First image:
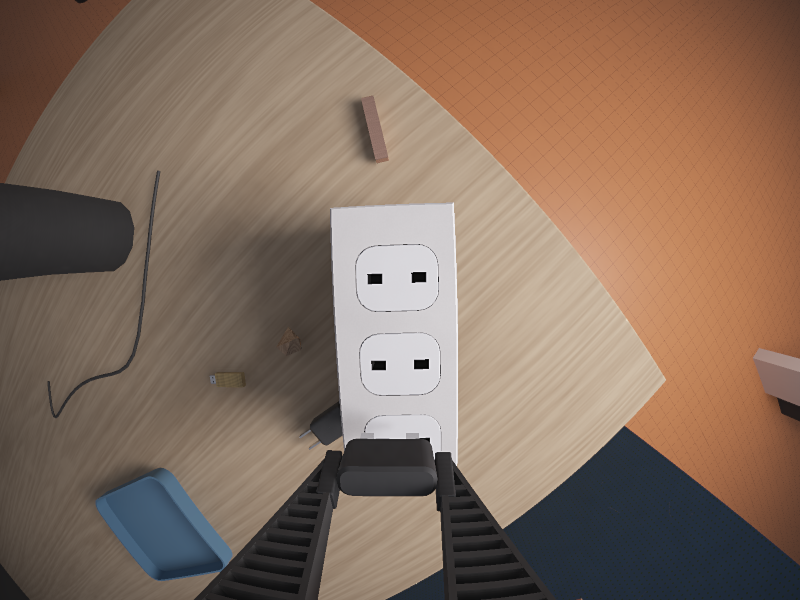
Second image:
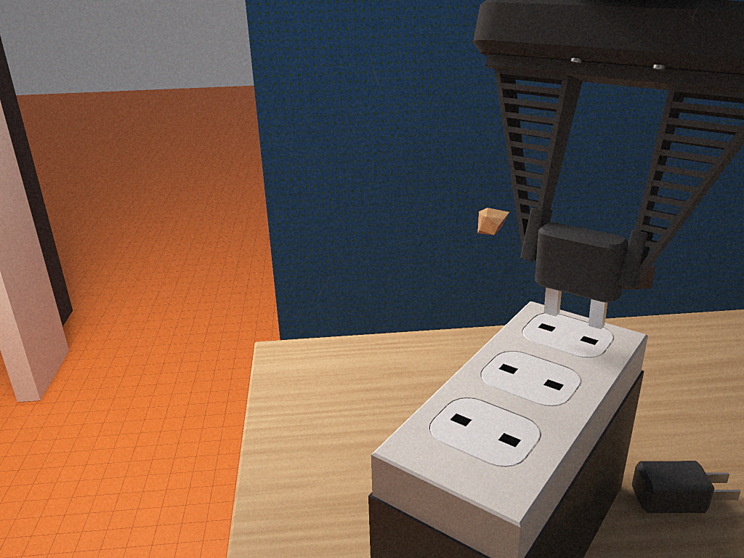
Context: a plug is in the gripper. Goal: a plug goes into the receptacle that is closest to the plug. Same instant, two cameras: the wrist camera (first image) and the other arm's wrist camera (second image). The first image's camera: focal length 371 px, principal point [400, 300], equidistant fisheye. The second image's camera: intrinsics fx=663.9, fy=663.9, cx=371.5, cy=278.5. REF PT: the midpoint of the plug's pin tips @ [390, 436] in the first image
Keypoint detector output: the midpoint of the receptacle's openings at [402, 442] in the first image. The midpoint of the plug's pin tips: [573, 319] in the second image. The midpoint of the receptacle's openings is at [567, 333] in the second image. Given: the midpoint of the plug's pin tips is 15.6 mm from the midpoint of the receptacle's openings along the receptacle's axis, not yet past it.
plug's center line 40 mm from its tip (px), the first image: [387, 478]

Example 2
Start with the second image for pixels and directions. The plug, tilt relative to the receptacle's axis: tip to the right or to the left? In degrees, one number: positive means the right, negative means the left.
1

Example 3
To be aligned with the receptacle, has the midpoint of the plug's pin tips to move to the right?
no
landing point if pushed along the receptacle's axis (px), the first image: [391, 423]
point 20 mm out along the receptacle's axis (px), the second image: [572, 298]
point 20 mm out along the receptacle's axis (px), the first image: [401, 460]
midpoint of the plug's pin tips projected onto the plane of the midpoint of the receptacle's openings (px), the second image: [569, 347]
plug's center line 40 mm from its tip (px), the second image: [581, 242]

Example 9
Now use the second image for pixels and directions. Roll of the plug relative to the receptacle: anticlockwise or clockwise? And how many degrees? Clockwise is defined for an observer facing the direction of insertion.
clockwise, 2 degrees

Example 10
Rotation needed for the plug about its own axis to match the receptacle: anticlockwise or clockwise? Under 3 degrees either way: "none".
none

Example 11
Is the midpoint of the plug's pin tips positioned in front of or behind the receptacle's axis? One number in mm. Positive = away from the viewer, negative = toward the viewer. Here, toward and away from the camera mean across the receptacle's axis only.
-13

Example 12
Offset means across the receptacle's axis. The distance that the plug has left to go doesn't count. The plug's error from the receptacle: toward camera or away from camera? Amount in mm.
Toward camera, 13 mm.

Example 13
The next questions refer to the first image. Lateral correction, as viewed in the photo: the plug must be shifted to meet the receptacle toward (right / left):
Right

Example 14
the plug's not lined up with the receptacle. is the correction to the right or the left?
to the right

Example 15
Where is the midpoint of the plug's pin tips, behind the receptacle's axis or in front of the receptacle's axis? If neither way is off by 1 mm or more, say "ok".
in front
